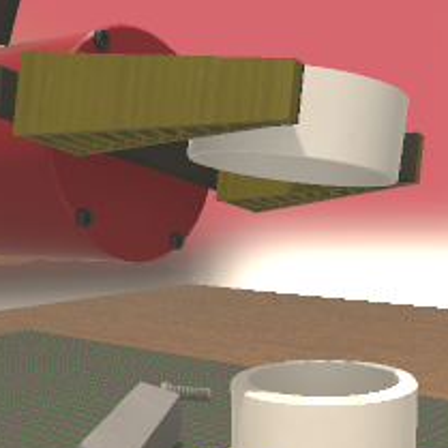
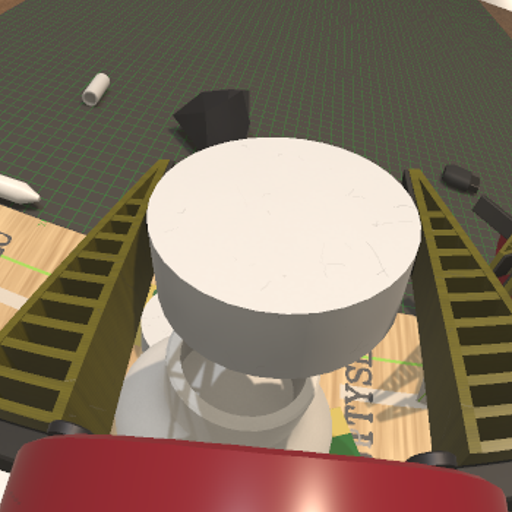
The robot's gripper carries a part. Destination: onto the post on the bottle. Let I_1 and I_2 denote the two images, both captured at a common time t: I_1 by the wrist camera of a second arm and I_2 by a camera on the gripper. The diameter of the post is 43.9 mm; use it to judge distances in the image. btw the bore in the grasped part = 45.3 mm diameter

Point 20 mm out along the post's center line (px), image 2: (257, 320)
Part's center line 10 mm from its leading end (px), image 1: (297, 126)
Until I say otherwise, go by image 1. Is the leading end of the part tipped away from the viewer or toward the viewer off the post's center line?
Toward
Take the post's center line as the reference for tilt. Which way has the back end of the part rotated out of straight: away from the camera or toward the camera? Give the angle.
Away from the camera, 6°
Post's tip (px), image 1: (323, 378)
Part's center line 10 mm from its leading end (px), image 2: (282, 240)
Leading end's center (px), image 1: (292, 170)
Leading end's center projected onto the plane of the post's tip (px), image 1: (293, 373)
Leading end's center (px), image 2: (279, 276)
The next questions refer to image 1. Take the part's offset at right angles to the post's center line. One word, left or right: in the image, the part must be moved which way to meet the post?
right
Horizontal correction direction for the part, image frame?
right
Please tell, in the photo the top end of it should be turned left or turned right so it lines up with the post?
left
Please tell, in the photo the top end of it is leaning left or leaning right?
right
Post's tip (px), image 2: (244, 359)
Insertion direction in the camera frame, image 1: [0.01, 0.98, 0.22]
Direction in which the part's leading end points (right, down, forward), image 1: [-0.12, 0.99, 0.11]
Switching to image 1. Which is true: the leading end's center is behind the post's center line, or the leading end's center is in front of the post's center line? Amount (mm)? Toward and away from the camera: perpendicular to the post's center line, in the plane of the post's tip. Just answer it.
5 mm behind
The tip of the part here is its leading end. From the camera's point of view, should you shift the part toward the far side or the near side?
The near side
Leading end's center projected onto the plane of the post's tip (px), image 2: (242, 385)
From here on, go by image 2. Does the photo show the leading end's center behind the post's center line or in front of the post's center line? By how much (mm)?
8 mm in front
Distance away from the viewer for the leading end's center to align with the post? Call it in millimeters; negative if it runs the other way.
8
